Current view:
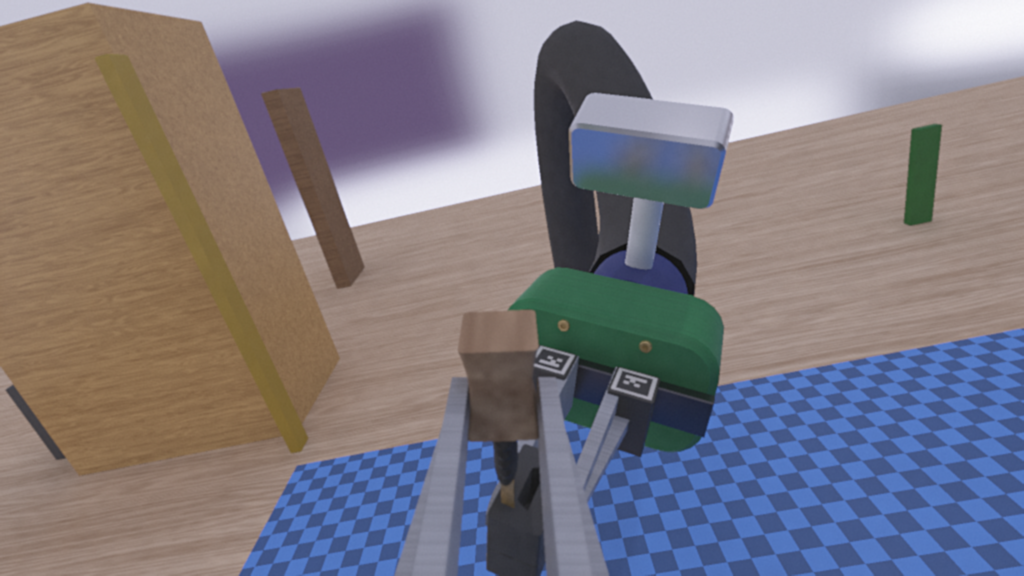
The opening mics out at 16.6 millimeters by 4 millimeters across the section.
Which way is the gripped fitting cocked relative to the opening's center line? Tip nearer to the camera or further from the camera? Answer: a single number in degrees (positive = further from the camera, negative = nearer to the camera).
-1

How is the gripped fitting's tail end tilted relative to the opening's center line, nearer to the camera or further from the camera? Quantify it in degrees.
Further, 1°

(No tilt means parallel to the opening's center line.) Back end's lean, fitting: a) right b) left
b

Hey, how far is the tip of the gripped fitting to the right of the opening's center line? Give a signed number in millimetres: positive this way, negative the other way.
-6.4

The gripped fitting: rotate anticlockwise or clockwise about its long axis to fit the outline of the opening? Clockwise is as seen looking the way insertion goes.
Clockwise

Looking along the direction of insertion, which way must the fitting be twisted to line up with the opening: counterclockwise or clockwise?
clockwise

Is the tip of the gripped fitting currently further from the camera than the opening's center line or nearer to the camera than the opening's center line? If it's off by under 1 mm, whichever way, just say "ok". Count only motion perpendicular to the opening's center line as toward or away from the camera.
Nearer

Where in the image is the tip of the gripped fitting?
[508, 485]

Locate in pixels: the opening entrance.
[531, 485]

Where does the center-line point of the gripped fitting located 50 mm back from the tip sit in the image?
[498, 330]

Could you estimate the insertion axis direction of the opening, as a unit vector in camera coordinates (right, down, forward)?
[-0.04, 0.88, 0.48]

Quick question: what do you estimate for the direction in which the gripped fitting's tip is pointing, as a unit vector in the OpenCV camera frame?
[0.04, 0.89, 0.46]

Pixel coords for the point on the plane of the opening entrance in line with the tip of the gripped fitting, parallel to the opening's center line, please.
[507, 491]
